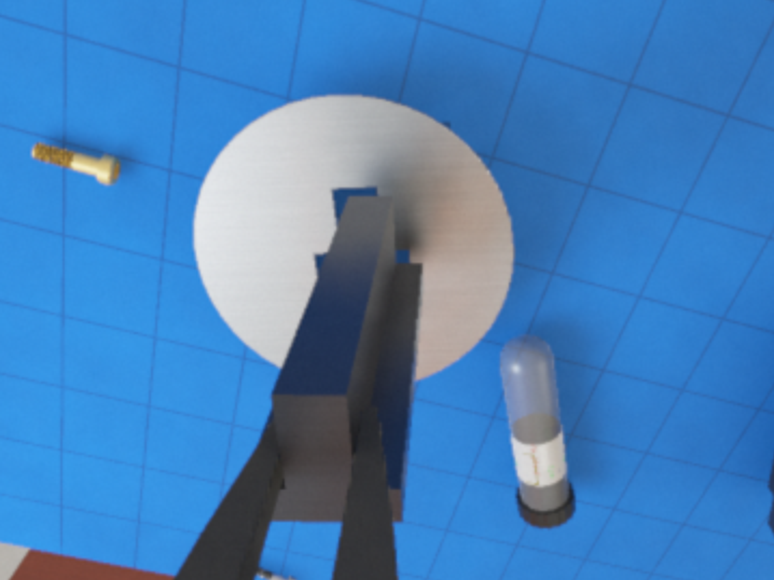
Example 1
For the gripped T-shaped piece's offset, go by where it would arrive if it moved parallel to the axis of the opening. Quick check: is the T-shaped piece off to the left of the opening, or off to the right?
It's off to the right.
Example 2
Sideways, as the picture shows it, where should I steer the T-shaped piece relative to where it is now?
Further left
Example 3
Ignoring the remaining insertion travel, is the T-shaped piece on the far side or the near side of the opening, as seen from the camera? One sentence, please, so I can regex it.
It is on the near side.
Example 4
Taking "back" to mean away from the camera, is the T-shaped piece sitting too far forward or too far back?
too far forward
